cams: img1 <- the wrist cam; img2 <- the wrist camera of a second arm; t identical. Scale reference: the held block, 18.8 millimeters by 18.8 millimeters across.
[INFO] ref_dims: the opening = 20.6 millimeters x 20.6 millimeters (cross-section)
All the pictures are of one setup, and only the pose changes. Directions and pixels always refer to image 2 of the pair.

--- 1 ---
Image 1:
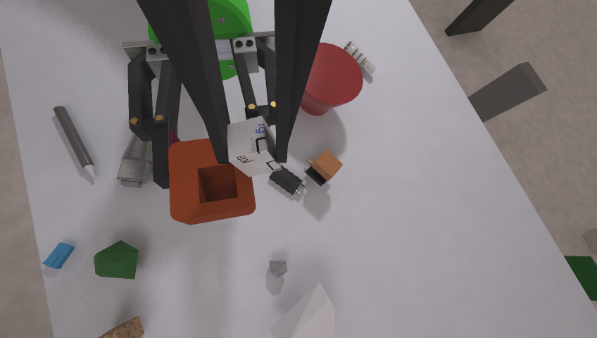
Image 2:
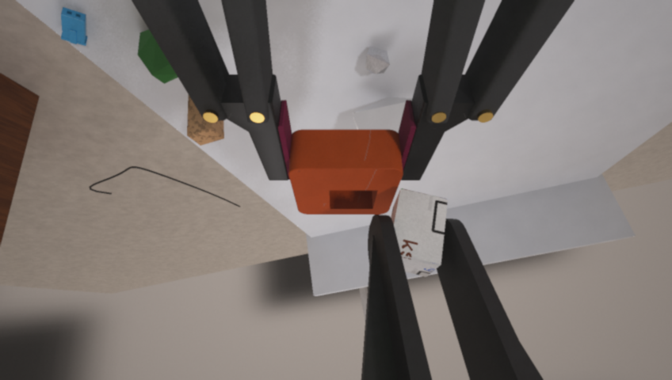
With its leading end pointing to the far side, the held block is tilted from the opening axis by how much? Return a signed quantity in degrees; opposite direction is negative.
3

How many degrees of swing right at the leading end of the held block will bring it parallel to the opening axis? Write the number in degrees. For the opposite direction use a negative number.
-14

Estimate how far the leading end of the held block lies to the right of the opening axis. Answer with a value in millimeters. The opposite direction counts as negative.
28.5

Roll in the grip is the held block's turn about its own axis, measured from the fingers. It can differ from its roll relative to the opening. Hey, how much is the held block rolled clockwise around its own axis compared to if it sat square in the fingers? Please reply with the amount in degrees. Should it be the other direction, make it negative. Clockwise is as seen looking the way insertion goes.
-8

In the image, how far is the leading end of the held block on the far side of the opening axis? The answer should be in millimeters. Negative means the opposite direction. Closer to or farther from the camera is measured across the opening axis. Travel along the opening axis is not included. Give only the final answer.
-4.0

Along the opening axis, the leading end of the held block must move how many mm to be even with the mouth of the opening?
4.8 mm

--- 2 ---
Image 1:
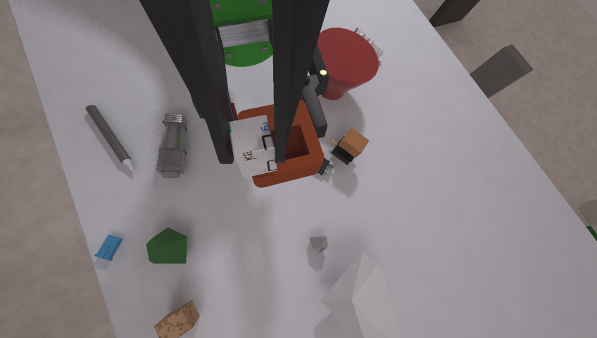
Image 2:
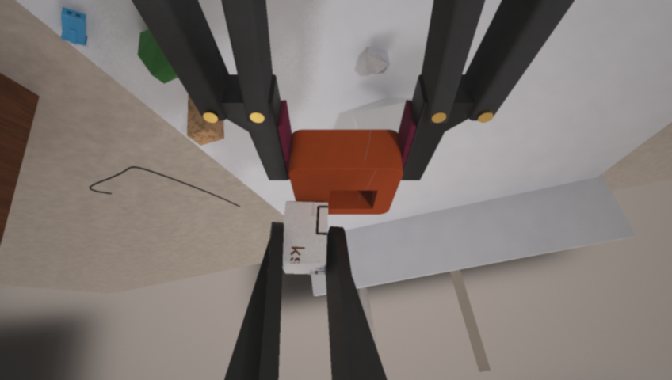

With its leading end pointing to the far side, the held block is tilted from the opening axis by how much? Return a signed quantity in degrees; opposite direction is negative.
2

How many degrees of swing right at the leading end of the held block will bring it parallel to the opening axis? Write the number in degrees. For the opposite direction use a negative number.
-1

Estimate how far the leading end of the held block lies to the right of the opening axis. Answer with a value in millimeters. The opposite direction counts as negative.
-20.4

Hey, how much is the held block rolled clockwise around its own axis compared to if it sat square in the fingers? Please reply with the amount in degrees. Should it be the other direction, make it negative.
-12

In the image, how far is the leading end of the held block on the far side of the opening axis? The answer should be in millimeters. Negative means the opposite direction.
7.3

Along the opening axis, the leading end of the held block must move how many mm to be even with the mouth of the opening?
1.7 mm
